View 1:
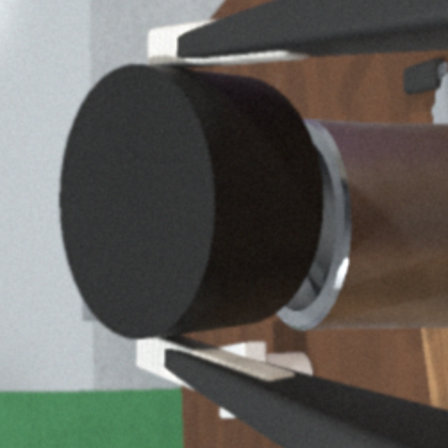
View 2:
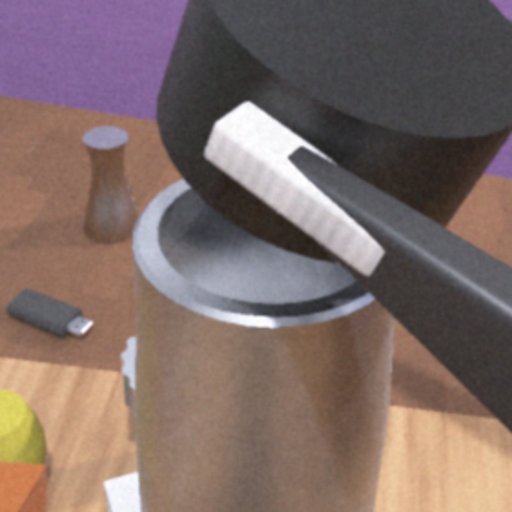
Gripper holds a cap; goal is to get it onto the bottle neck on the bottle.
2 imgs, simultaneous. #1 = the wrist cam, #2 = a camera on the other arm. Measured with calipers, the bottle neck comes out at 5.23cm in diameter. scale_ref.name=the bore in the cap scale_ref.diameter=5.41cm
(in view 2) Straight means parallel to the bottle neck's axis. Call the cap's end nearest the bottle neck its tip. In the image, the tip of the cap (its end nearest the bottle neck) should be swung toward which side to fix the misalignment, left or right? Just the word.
right
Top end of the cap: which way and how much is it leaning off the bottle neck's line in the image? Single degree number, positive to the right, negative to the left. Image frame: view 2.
17°
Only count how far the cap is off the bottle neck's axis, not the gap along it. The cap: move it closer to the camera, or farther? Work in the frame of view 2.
Closer
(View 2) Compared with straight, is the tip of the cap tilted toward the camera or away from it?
The tip is tilted 11° away from the camera.
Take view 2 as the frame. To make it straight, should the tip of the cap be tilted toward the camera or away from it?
The tip should be tilted 11° toward the camera.
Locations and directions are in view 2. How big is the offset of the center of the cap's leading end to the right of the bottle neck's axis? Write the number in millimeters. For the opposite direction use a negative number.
6.7
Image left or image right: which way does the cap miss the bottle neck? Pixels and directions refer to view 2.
Image right
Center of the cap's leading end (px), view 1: (231, 200)
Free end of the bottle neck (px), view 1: (294, 224)
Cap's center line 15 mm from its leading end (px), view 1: (180, 201)
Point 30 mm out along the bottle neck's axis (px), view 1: (178, 221)
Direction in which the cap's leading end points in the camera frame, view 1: [0.80, 0.02, 0.60]
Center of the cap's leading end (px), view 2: (309, 140)
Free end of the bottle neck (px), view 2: (268, 230)
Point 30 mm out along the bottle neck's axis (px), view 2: (274, 90)
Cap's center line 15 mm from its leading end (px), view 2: (340, 79)
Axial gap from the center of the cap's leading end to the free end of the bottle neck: 18.7 mm
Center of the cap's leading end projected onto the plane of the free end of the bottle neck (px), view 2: (303, 223)
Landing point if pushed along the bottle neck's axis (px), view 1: (304, 202)
